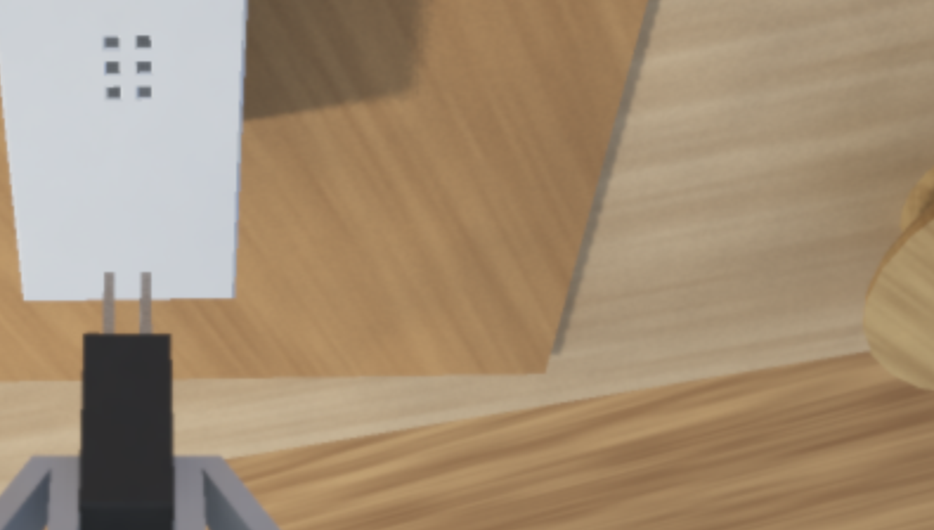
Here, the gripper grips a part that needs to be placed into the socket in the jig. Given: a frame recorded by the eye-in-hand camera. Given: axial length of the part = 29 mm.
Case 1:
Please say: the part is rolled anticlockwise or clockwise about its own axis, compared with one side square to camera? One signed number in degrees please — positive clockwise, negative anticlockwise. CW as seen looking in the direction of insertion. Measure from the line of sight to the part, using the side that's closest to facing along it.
0

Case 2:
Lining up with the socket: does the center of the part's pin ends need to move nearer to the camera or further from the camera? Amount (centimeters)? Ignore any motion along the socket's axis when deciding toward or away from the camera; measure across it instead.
0.19 cm nearer

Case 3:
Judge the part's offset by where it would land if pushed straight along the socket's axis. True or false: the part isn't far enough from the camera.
False

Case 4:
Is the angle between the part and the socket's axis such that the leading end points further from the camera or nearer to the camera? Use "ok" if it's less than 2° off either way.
ok

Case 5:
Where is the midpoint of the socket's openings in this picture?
(128, 68)

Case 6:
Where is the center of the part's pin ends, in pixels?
(127, 301)

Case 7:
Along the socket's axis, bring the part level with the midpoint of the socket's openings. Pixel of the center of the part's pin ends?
(128, 82)

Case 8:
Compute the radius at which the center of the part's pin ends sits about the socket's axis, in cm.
0.19
